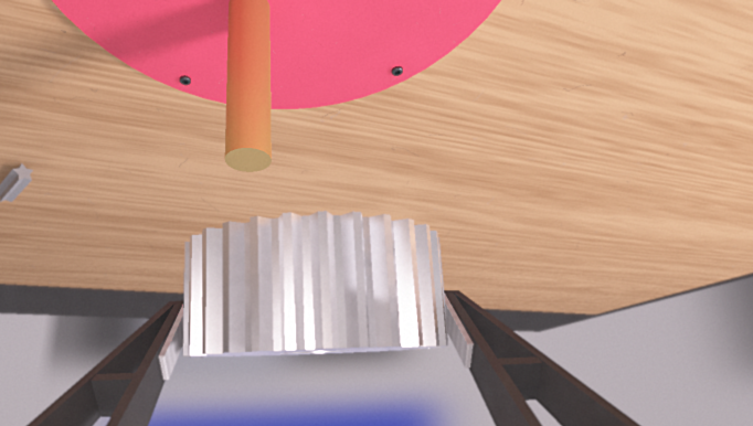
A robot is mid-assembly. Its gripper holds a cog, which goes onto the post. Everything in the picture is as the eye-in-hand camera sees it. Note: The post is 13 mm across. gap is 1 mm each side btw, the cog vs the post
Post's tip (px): (248, 160)
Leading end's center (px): (312, 248)
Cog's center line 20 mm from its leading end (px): (315, 341)
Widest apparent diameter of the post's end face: 47 px
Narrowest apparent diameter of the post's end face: 24 px
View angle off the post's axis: 59°
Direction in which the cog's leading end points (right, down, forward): [-0.04, -0.98, 0.19]
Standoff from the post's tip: 35.1 mm
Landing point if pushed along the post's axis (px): (306, 111)
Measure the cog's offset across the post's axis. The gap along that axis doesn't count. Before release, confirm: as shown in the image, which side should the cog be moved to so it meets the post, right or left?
Left
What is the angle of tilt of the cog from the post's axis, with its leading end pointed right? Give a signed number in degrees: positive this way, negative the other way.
0
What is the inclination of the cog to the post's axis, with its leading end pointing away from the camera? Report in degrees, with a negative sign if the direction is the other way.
-7
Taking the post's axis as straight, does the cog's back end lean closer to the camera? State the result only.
No
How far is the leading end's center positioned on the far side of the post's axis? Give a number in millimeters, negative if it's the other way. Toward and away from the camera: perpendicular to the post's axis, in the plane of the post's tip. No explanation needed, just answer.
-22.6
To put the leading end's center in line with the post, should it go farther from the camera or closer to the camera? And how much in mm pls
Farther, 22.6 mm
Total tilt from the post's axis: 7°
